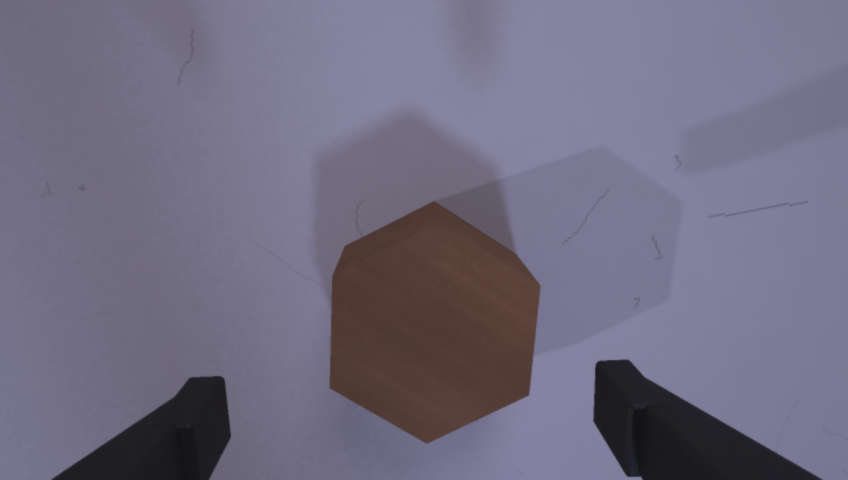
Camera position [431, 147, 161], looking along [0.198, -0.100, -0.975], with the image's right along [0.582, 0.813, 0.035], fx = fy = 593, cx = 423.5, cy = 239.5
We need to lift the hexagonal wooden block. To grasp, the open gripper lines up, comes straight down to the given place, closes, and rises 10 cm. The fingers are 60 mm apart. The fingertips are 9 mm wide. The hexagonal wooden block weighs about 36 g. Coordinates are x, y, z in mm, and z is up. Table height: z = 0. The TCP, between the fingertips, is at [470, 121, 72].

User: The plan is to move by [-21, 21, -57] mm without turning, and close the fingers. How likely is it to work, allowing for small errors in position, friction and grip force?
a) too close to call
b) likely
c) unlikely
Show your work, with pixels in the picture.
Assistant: Open fingertips: [304, 183] and [546, 176]
Their height above the table: 15 mm
Way in: clear.
Between the pads: nothing. They close 3 mm to the side of it.
Answer: c

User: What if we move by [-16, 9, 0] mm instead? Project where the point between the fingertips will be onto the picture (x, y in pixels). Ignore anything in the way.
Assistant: [402, 292]
